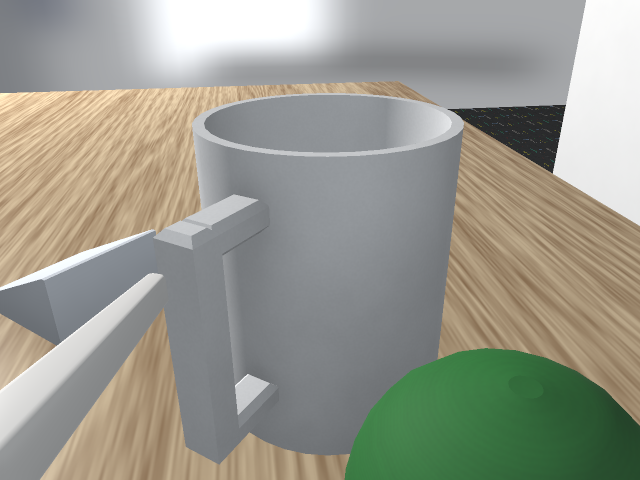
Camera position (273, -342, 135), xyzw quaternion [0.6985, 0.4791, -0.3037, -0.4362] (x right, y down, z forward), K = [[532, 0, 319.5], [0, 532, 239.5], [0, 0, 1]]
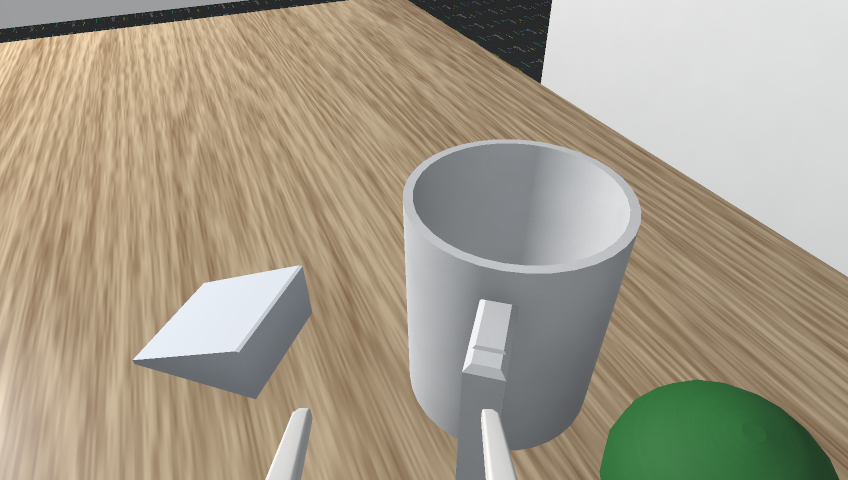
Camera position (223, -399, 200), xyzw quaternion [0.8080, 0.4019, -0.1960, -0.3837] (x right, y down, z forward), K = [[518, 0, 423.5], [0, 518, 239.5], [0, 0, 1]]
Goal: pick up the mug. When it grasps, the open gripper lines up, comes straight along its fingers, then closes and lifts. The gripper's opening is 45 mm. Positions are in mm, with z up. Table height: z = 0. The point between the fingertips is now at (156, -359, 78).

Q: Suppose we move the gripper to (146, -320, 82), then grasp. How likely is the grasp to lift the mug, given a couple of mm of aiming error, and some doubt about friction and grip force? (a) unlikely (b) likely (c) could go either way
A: b
